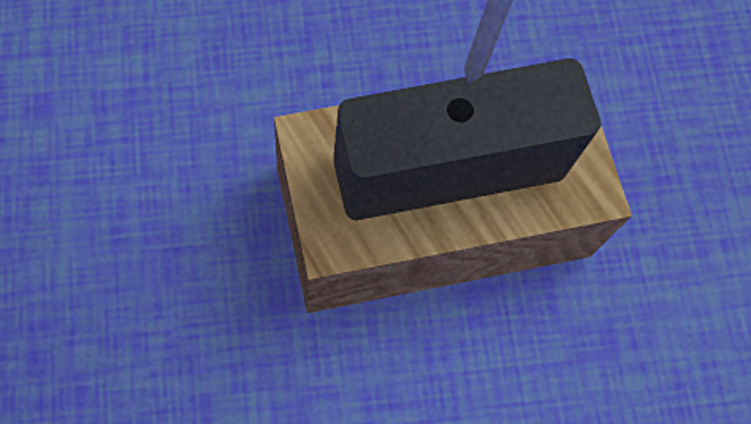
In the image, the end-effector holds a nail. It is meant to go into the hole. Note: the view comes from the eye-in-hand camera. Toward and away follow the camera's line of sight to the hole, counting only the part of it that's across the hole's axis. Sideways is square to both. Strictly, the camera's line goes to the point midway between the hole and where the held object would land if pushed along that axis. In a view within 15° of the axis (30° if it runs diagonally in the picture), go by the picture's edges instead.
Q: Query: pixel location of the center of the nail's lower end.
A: [469, 82]

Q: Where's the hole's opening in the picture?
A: [460, 110]

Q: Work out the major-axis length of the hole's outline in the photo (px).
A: 27

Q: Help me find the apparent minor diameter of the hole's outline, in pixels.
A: 24

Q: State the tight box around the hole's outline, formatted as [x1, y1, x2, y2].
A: [447, 98, 473, 122]

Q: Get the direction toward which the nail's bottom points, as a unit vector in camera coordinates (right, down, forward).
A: [0.00, 0.36, 0.93]

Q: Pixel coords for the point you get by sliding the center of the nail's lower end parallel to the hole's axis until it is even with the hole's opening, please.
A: [458, 111]

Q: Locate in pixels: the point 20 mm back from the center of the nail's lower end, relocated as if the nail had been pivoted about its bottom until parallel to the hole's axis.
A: [484, 41]

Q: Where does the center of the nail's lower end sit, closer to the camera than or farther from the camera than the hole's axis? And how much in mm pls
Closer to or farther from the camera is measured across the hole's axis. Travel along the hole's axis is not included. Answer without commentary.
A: 0.6 mm closer

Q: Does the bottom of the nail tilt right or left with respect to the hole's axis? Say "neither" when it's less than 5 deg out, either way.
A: neither
